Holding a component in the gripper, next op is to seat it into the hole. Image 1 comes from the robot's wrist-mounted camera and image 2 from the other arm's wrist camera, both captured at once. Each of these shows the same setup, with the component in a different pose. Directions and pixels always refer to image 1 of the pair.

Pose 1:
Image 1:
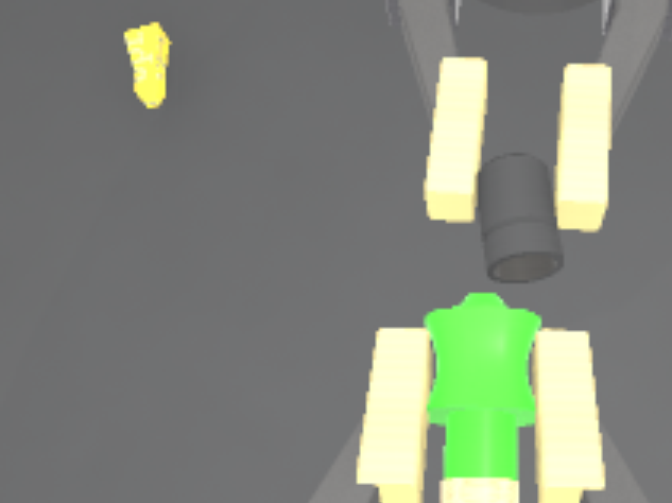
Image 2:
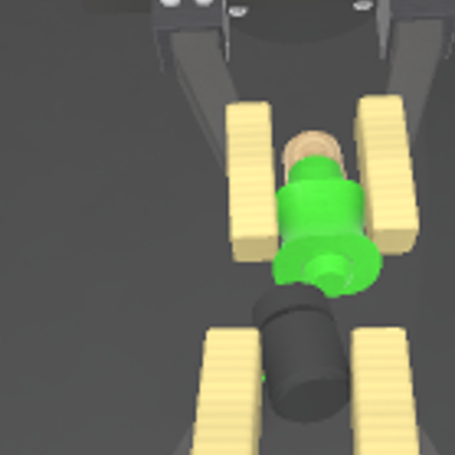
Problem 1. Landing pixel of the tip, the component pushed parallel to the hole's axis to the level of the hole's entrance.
(479, 273)
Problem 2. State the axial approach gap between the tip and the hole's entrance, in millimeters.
5.8

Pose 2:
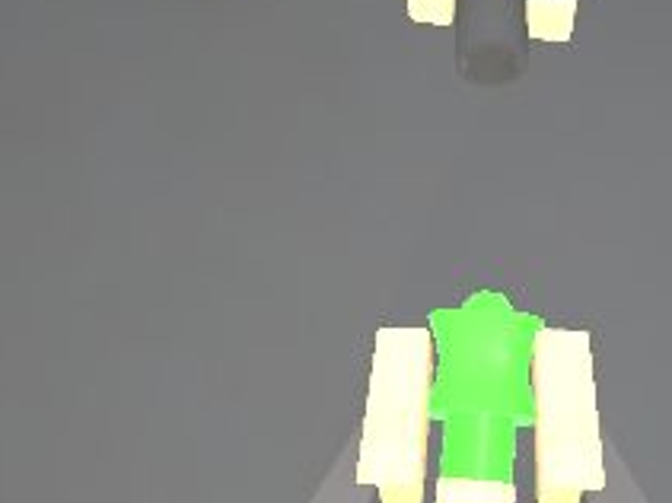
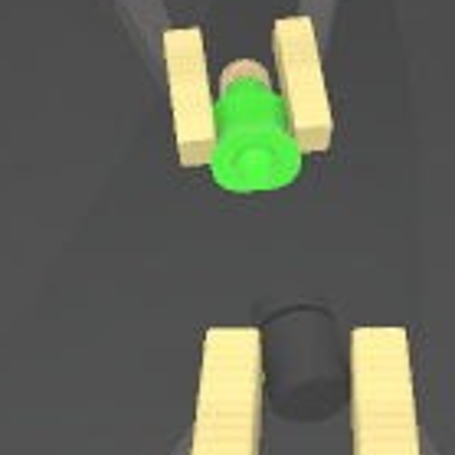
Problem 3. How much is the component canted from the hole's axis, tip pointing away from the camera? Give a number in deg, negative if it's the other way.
-1
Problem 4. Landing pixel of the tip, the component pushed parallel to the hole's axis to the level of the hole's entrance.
(485, 75)
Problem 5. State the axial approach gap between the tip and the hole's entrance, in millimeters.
53.5

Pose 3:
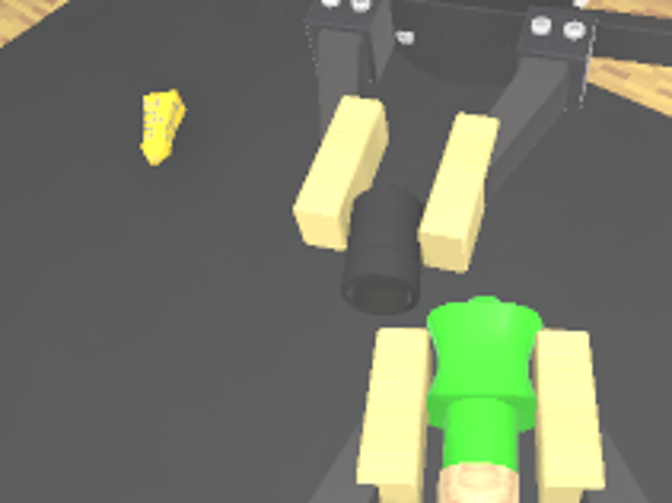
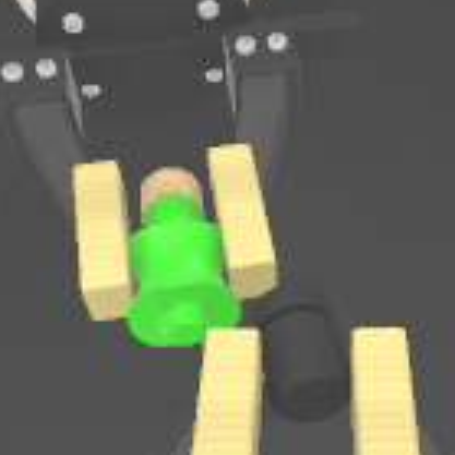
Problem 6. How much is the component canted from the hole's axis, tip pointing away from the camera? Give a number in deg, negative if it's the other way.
1
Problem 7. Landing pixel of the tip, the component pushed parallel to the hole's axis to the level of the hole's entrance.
(485, 303)
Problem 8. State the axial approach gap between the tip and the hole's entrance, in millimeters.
0.2

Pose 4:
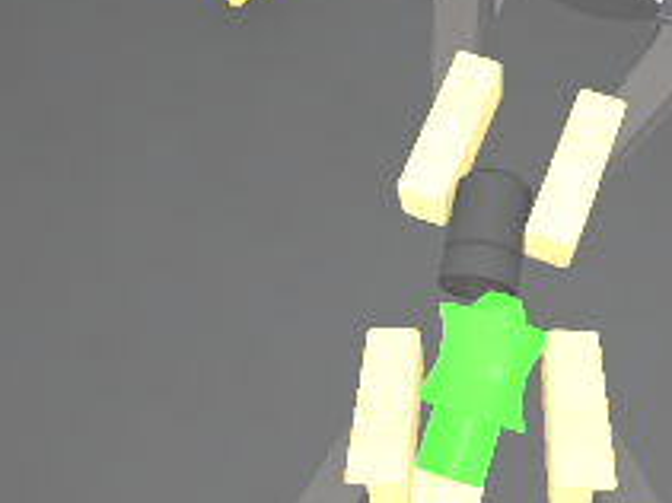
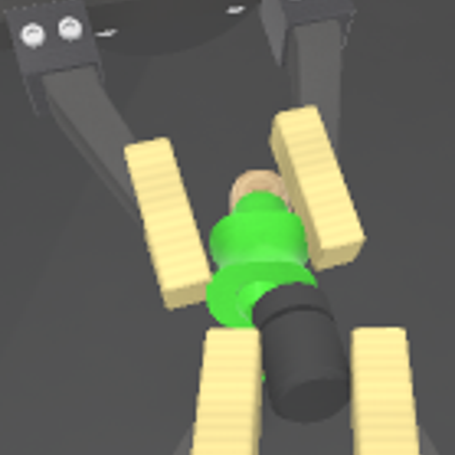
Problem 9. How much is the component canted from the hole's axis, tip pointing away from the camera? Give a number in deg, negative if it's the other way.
-8
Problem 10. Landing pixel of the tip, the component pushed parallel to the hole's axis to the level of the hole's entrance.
(504, 293)
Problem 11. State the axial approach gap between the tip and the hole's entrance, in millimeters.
0.8

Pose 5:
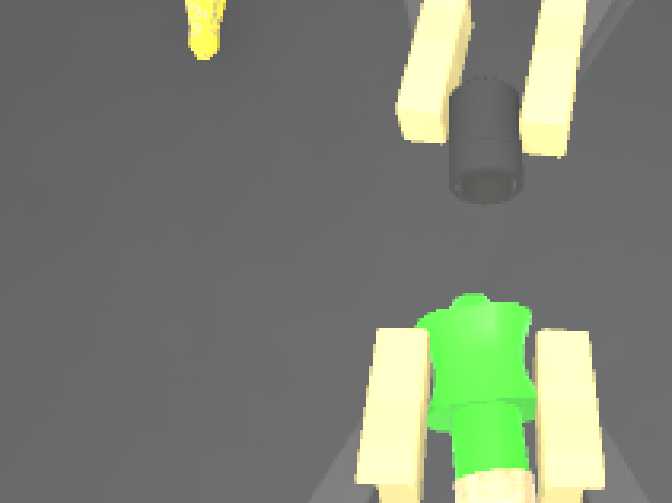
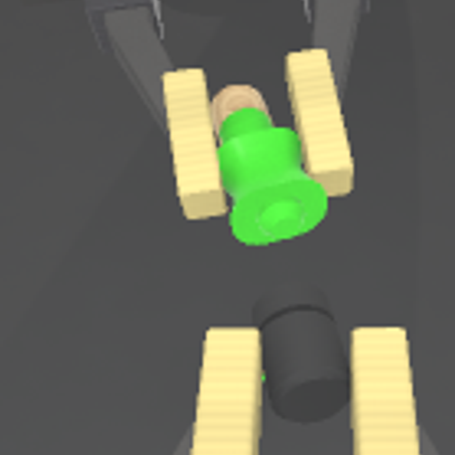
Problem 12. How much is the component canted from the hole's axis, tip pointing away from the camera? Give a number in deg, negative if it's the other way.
5
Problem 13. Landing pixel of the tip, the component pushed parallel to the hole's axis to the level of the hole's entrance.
(468, 189)
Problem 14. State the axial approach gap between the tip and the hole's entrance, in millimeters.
26.7
